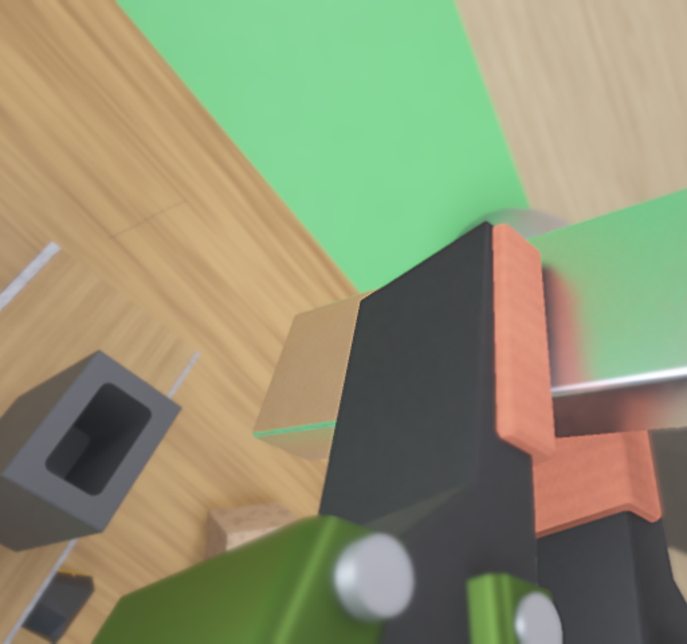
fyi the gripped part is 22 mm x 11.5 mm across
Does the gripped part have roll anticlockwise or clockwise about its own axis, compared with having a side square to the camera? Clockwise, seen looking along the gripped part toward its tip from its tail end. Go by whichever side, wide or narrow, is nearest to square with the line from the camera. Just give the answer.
clockwise
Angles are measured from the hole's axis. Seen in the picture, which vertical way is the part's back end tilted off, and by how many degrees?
Down, 5°
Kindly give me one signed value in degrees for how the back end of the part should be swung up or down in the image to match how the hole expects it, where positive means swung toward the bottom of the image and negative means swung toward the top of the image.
-5°
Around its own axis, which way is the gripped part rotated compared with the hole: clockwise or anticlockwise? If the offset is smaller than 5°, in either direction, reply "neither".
anticlockwise
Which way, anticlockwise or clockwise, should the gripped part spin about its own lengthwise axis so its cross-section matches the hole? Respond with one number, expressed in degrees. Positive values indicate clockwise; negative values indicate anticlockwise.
12
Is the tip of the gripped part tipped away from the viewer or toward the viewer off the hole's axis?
away
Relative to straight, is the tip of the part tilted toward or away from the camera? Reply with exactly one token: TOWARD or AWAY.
AWAY
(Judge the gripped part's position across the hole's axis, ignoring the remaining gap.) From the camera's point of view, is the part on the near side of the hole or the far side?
The near side.
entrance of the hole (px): (101, 437)
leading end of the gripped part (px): (303, 385)
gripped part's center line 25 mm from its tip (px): (405, 364)
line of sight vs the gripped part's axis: 35°
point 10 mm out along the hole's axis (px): (121, 429)
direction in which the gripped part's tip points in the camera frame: [-0.74, 0.18, 0.64]
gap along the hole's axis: 7.9 cm
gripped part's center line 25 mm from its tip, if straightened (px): (408, 347)
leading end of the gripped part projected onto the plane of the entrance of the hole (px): (94, 462)
